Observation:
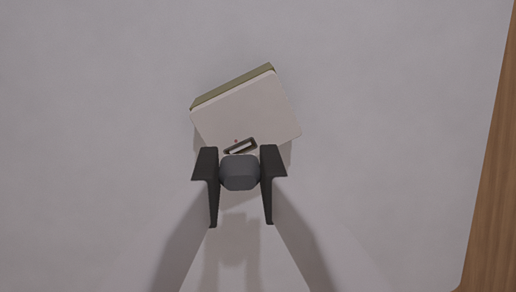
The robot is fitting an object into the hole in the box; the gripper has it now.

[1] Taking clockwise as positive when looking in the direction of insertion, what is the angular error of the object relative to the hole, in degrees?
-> 25°
